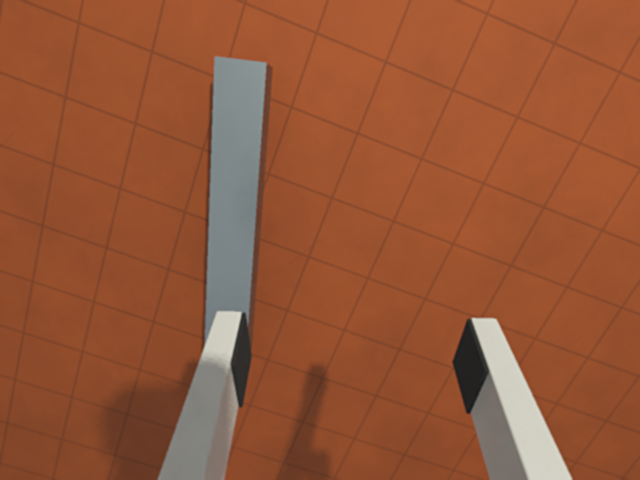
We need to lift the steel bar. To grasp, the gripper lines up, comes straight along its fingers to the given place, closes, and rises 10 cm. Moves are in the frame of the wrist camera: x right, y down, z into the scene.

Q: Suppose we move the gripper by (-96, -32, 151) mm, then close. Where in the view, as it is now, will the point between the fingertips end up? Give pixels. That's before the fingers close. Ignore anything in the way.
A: (190, 235)

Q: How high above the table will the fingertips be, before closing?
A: 12 mm

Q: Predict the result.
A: A finger hits the steel bar on the way in.
